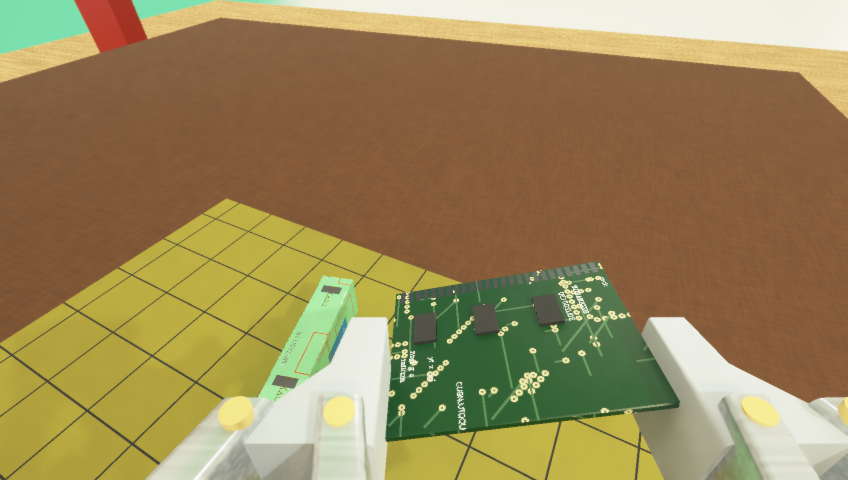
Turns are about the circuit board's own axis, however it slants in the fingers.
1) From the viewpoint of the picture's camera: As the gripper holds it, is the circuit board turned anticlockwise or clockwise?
anticlockwise
